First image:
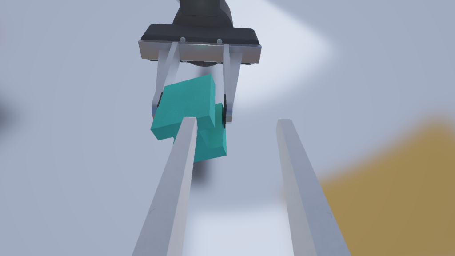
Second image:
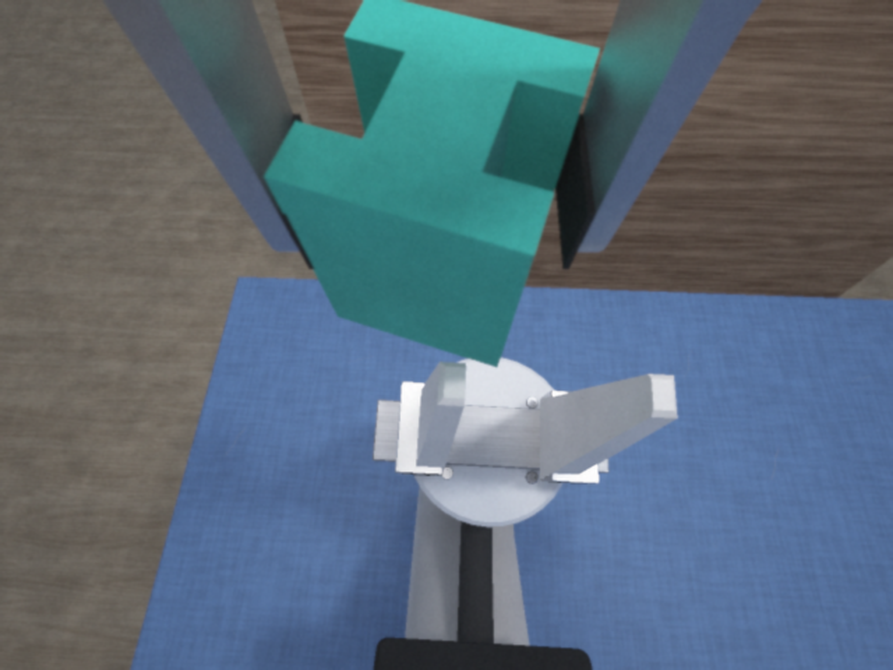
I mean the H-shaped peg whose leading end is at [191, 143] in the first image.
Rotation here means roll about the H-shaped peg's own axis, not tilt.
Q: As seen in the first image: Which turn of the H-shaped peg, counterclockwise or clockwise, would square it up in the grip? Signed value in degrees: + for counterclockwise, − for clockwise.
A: -19

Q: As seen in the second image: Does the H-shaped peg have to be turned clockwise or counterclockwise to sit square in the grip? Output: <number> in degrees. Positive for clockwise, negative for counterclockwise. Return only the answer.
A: -19

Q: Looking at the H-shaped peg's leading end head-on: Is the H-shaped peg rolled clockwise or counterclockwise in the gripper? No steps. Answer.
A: Counterclockwise
